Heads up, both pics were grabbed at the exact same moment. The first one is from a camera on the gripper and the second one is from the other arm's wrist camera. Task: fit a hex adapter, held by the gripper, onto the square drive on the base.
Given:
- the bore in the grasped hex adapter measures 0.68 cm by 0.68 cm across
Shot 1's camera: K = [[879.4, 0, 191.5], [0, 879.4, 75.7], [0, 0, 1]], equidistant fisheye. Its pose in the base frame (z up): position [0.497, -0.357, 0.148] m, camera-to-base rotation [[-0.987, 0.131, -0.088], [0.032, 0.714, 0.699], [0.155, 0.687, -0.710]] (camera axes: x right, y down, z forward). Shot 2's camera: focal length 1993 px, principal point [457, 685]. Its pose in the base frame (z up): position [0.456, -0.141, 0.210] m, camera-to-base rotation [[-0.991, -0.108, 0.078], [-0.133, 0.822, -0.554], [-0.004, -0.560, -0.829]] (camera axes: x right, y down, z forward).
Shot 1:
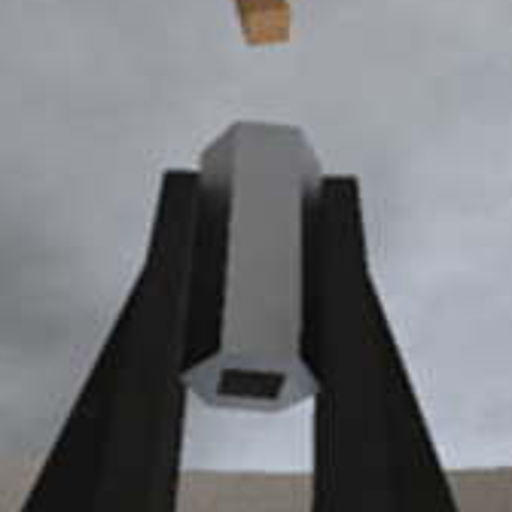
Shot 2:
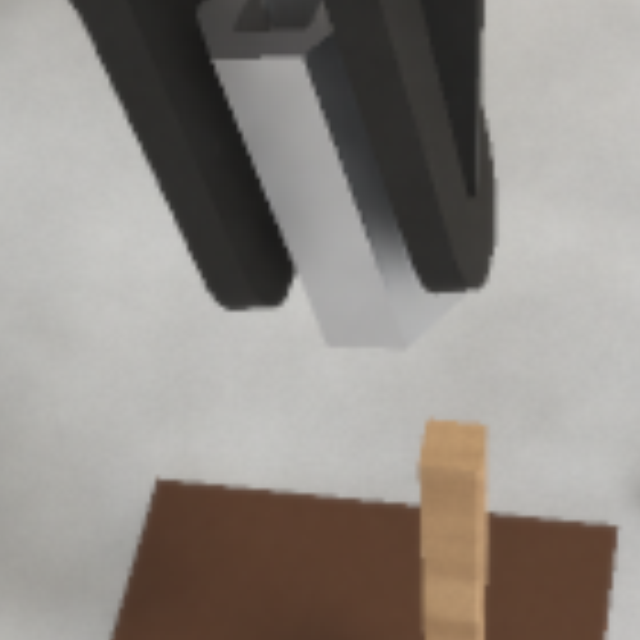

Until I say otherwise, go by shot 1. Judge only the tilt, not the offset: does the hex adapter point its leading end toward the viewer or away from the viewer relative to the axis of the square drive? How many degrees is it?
away, 4°
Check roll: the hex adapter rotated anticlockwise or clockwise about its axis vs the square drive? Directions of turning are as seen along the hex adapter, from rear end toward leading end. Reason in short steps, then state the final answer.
Across its leading end, its midline runs from [204, 150] to [317, 163]
Matched to the square drive, that would run from [204, 155] to [318, 159]
So it's rolled about 7° clockwise
So: clockwise
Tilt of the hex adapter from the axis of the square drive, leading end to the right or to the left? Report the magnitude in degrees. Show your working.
Leading end at [261, 157]
30 mm back along its center line: [251, 367]
If it were straight, that would be at [317, 364]
The difference has a component of 63.3 px to the left
At about 9.34 px/mm, that's 63.3 / 9.34 = 6.8 mm
Its rear end leans asin(6.8 / 30) = 13° that way, so its leading end points to the right
So: right, 13°
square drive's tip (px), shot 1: [268, 27]
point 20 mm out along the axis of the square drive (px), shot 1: [302, 129]
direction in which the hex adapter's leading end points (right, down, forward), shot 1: [0.08, -0.69, 0.72]
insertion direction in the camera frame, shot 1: [-0.15, -0.69, 0.71]
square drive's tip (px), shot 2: [453, 445]
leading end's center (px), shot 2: [387, 298]
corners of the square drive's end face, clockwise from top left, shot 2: [427, 418], [488, 424], [480, 471], [418, 465]
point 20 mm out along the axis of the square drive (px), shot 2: [452, 303]
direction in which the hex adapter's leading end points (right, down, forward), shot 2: [0.24, 0.58, 0.78]
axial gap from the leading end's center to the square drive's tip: 22.0 mm
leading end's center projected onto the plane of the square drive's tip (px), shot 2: [394, 454]
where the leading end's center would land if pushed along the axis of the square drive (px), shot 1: [229, 43]
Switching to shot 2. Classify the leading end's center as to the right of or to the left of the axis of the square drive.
left
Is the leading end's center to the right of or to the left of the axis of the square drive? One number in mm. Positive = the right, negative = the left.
-6.0
